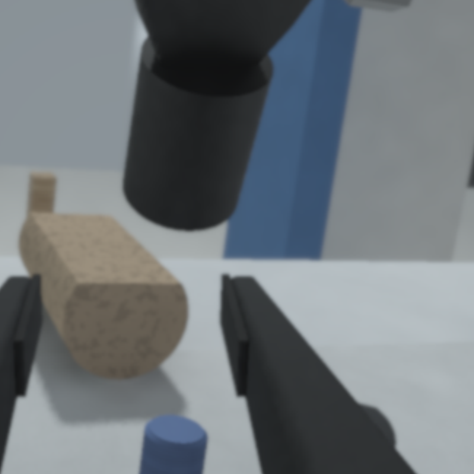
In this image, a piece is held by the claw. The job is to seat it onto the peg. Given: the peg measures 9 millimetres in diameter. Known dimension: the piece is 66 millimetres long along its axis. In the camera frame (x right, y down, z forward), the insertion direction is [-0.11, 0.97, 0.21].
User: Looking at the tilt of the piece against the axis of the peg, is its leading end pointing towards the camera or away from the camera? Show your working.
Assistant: If it were straight, the piece would be seen about 78° from end-on
It's seen about 49° from end-on
Its rear end leans 78 - 49 = 29° towards the camera, so its leading end points away from the camera
=> Away
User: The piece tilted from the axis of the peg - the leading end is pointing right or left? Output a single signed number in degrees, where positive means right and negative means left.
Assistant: -4
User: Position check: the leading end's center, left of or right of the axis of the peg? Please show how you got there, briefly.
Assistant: Leading end at (179, 192), peg at (176, 428)
Gap along the axis ≈ 33.8 mm
Pushed straight on, it lands at (149, 432)
Its miss has a component of 26.0 px left
Scale that way ≈ 7.3 px/mm
Offset = 26.0 / 7.3 = 3.6 mm
=> Left
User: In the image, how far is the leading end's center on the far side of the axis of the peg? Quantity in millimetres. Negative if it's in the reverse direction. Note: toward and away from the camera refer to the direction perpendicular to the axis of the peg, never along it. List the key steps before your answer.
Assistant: Leading end at (179, 192), peg at (176, 428)
Gap along the axis ≈ 33.8 mm
Pushed straight on, it lands at (149, 432)
Its miss has a component of 8.2 px towards the camera
Scale that way ≈ 3.58 px/mm
Offset = 8.2 / 3.58 = 2.3 mm
=> -2.3
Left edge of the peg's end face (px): (149, 424)
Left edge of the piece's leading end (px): (122, 181)
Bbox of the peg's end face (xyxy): [149, 415, 204, 443]
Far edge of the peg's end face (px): (177, 415)
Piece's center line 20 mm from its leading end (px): (207, 58)
